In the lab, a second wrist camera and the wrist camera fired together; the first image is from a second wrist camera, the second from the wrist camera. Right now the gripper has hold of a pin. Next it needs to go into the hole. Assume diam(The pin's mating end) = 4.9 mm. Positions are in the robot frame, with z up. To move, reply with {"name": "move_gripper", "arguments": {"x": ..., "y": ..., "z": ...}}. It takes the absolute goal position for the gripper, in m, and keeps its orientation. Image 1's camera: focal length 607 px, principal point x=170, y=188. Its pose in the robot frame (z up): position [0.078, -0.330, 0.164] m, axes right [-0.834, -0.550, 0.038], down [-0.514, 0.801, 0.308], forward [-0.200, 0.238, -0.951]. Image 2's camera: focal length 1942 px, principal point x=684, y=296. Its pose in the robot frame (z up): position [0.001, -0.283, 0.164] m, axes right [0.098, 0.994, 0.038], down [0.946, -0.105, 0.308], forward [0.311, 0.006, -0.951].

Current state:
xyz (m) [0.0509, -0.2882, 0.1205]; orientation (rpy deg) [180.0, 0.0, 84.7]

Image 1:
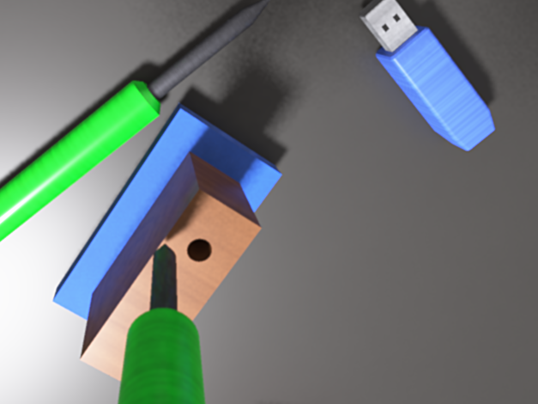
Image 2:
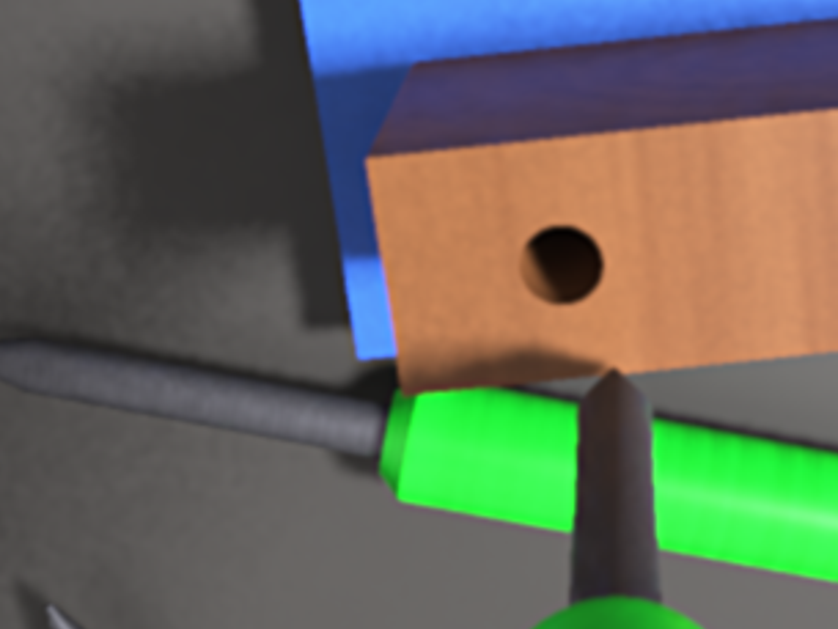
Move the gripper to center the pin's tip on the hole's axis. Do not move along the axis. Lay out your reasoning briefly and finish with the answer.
Now at [0.0509, -0.2882, 0.1205]
Move by [-0.0075, -0.0027, 0.0000]
x: 0.0509 - 0.0075 = 0.0434
y: -0.2882 - 0.0027 = -0.2909
z: 0.1205 + 0.0000 = 0.1205
Answer: {"name": "move_gripper", "arguments": {"x": 0.0434, "y": -0.2909, "z": 0.1205}}

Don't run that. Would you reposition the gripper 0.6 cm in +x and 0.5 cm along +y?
{"name": "move_gripper", "arguments": {"x": 0.0569, "y": -0.2832, "z": 0.1205}}
